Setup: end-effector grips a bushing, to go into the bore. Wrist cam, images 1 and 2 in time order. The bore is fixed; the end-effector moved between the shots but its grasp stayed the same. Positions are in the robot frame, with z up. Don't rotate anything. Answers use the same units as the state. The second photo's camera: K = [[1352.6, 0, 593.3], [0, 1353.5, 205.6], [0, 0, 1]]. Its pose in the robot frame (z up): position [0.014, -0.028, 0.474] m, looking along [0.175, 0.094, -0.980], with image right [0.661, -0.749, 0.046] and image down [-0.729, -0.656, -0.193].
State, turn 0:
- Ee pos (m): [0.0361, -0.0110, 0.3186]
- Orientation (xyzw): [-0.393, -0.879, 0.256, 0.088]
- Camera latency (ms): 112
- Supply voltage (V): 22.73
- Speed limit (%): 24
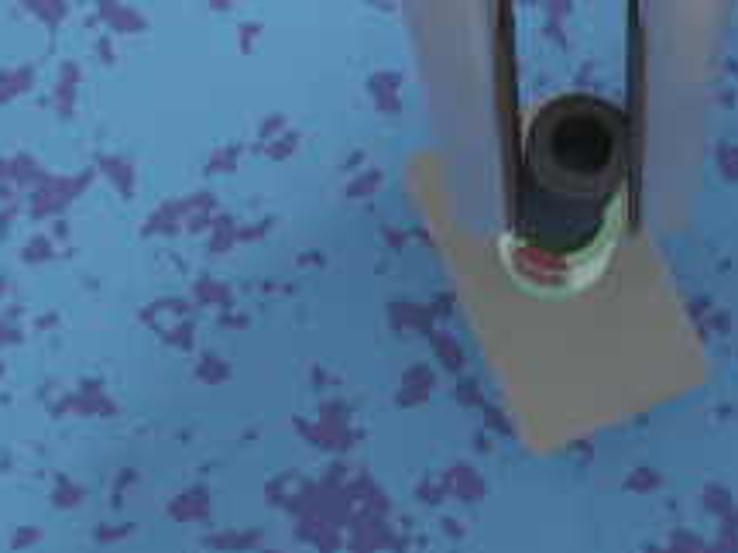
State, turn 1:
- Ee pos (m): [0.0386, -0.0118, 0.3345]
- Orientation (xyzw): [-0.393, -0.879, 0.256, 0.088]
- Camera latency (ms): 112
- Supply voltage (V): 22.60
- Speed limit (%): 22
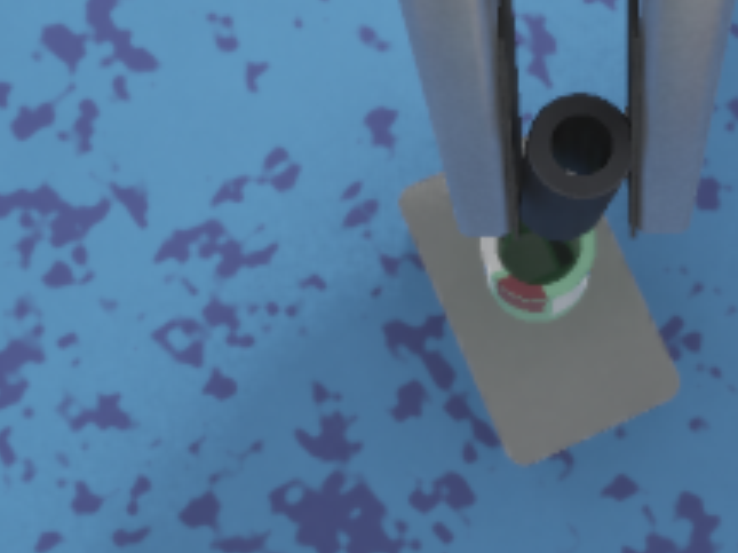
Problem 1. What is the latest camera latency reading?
112 ms
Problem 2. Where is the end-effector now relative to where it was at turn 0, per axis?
[0.0025, -0.0008, 0.0159]
